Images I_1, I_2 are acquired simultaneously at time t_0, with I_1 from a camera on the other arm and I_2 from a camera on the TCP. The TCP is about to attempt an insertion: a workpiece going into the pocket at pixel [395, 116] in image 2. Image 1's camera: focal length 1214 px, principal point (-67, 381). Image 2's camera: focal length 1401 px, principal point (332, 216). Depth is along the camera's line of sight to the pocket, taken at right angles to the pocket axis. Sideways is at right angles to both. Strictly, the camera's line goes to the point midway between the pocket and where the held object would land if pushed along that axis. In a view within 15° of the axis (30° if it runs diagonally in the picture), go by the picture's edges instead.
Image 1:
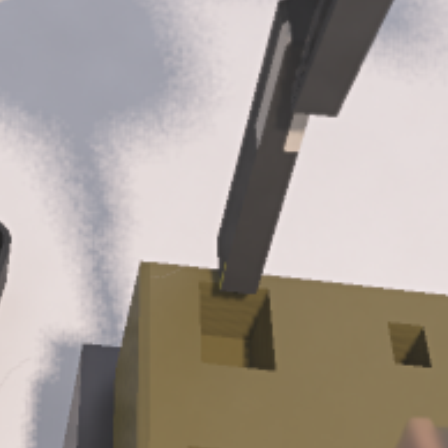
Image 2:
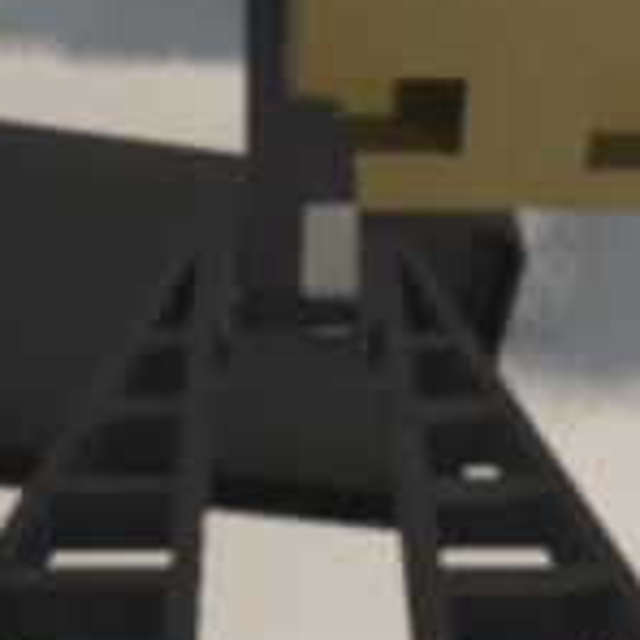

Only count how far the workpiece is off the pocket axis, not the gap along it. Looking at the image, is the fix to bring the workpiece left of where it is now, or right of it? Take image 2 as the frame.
The fix is to bring it right.
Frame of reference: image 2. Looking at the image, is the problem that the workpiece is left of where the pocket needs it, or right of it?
It's left of it.
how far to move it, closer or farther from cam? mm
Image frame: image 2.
farther, 2 mm
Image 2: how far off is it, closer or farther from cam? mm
closer, 2 mm
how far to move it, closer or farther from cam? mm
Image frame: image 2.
farther, 2 mm
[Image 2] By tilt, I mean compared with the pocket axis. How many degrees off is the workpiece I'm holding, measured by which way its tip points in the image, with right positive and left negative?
2°
